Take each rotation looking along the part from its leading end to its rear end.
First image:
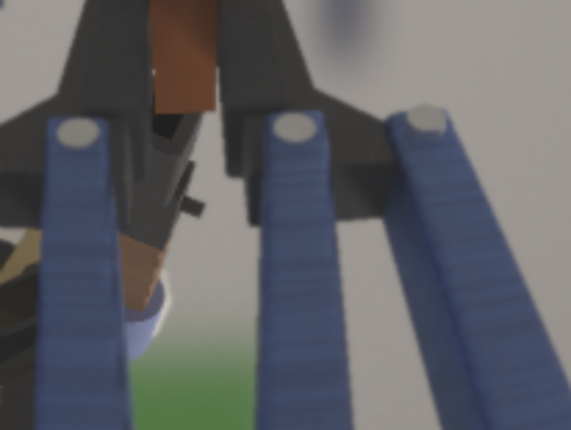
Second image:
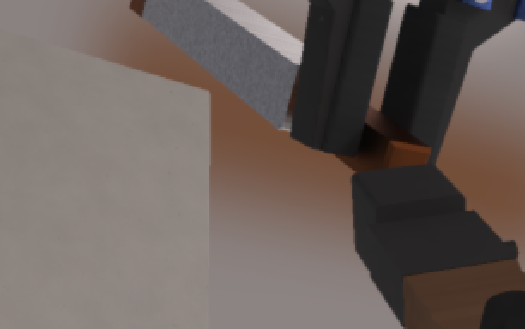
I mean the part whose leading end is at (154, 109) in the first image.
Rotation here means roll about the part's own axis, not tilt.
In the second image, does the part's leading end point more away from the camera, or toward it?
away
